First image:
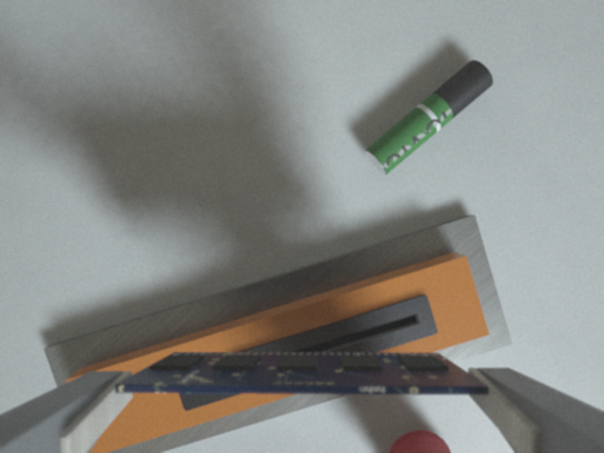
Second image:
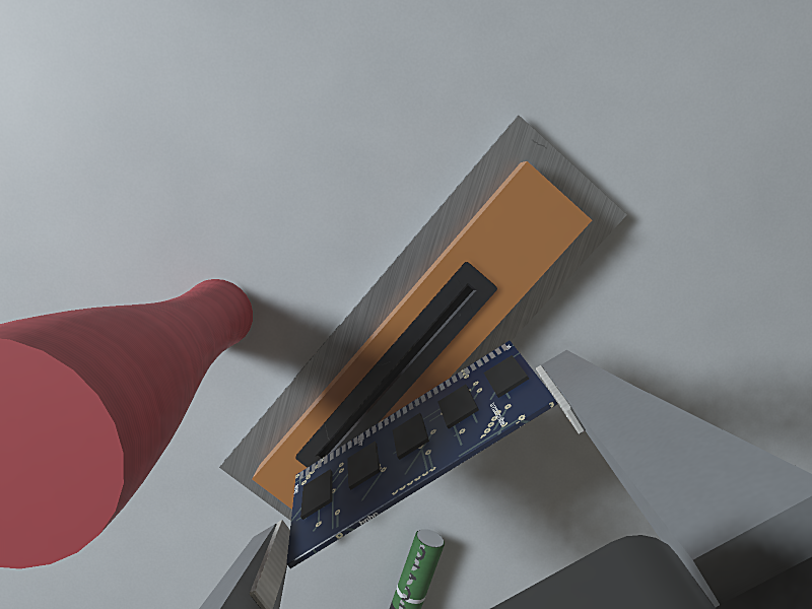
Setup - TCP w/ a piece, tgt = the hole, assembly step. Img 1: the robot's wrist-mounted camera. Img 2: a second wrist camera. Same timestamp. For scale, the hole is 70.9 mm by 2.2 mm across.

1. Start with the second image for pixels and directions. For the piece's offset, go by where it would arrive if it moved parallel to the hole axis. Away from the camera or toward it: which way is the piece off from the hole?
away

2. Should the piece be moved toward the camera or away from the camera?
toward the camera

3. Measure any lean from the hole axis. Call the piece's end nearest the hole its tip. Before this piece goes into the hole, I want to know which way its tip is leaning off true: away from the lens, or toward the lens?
Toward the lens

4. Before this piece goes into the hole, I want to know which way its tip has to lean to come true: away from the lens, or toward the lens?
Away from the lens

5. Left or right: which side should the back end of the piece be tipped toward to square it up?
Left

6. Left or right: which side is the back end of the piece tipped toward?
Right

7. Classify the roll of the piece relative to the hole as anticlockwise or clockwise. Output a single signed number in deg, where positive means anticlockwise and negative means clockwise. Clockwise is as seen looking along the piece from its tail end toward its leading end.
-17

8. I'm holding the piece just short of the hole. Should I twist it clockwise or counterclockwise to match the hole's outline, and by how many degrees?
Counterclockwise, 17 degrees.
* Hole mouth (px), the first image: (305, 353)
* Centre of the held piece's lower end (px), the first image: (304, 355)
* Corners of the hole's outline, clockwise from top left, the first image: (195, 383), (413, 316), (415, 323), (198, 390)
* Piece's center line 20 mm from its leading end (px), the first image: (302, 371)
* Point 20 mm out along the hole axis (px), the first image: (306, 379)
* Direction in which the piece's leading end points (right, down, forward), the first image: [0.04, 0.10, 0.99]
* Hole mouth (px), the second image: (393, 375)
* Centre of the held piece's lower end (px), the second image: (402, 410)
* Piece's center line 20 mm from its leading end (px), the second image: (411, 448)
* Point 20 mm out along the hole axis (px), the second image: (391, 399)
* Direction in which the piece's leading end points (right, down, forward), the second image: [-0.12, -0.31, 0.94]
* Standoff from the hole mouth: 17.0 mm
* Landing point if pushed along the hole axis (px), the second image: (403, 389)
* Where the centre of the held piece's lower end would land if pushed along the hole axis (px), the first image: (304, 336)
